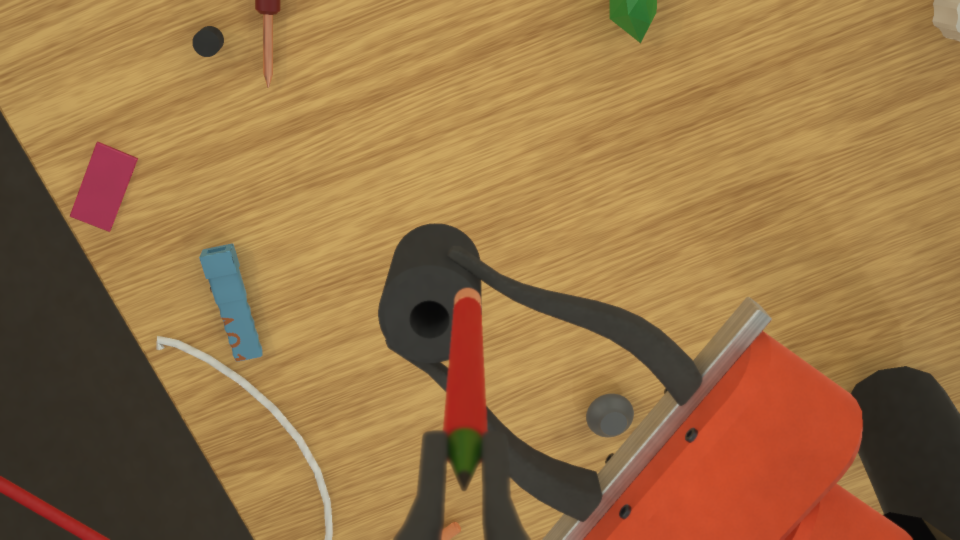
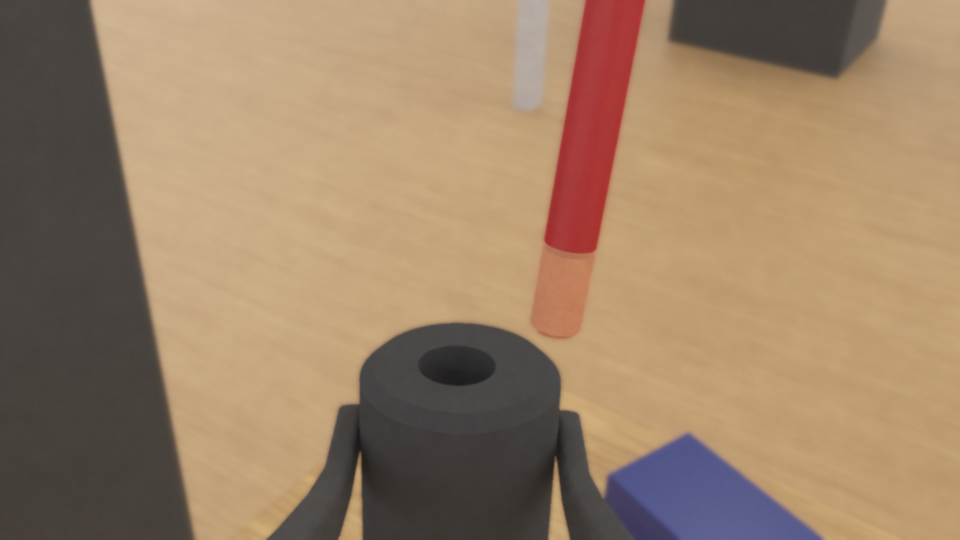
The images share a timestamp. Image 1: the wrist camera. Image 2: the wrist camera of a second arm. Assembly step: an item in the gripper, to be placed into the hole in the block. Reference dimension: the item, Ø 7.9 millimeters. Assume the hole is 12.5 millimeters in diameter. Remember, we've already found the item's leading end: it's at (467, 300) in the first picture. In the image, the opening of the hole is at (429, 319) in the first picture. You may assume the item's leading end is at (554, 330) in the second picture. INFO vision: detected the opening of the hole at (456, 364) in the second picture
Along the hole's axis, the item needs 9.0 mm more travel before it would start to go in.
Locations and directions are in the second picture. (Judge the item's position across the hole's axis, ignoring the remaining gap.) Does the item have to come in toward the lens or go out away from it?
out
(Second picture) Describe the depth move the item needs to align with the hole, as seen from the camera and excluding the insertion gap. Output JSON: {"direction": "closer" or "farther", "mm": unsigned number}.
{"direction": "farther", "mm": 3.5}
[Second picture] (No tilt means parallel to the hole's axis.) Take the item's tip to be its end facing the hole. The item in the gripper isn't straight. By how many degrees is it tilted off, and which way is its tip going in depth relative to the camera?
4.3°, tip toward the camera
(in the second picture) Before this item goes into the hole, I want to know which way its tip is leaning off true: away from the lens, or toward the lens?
Toward the lens
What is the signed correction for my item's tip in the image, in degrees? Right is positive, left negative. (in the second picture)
5.7°
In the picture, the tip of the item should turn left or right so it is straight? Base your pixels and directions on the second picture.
right
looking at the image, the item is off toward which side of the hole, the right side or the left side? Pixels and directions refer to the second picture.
the right side
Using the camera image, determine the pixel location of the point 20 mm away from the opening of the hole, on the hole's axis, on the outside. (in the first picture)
(426, 343)
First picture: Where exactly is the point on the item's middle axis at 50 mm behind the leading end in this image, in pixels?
(466, 341)
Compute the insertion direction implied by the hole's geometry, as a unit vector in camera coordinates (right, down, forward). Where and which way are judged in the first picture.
[-0.01, -0.29, 0.96]
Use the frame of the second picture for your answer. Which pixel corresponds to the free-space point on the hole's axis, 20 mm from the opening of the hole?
(460, 249)
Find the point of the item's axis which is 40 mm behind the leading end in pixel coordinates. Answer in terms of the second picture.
(603, 66)
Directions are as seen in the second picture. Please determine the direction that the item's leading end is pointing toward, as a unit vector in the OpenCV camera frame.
[-0.14, 0.92, 0.35]
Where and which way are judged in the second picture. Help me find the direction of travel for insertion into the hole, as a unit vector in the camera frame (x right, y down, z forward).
[-0.04, 0.91, 0.42]
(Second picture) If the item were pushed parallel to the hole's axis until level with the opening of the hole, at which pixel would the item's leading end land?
(550, 381)
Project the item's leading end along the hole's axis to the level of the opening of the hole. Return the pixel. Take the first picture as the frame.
(467, 290)
